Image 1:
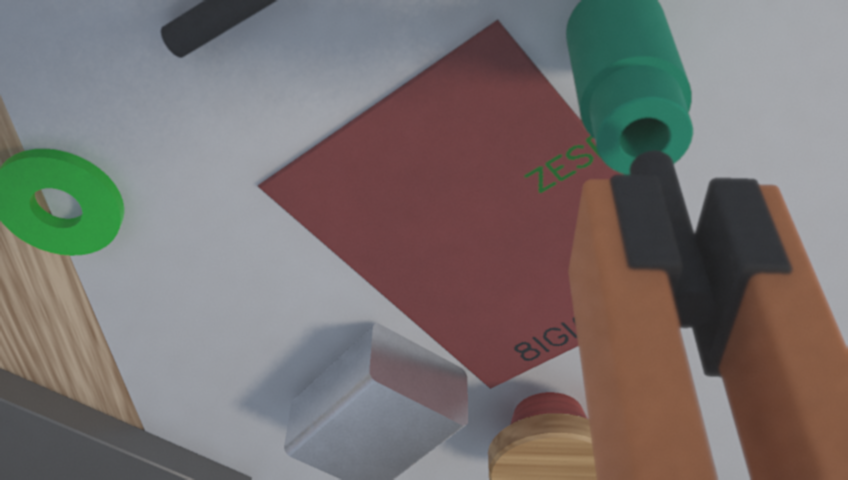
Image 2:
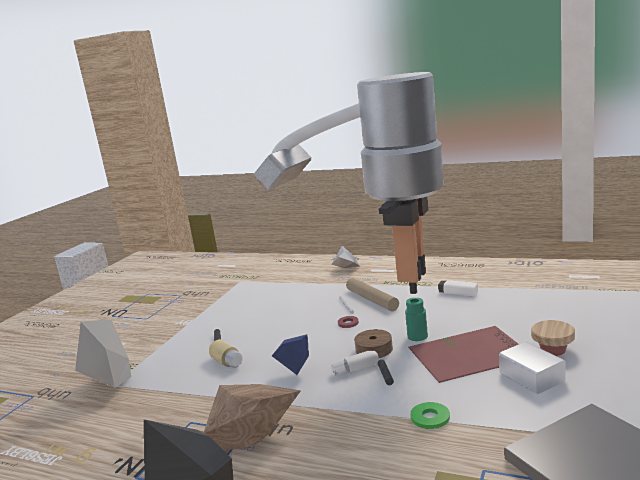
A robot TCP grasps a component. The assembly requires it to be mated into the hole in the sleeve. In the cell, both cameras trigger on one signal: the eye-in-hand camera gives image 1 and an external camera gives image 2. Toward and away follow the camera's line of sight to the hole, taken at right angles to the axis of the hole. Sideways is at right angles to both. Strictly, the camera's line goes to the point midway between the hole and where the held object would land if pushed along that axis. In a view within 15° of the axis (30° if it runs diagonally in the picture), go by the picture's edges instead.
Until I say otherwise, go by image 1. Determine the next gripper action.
It's lined up and straight, so guide it straight in.
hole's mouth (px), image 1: x=644, y=139
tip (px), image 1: x=651, y=168
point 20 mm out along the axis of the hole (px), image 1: x=661, y=202
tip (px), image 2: x=413, y=292
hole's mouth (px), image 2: x=414, y=300
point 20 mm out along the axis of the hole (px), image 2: x=412, y=283
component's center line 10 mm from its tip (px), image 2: x=412, y=284
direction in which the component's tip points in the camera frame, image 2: [0.13, 0.94, 0.30]
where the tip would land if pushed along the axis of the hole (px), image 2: x=414, y=300
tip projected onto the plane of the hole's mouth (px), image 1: x=643, y=138
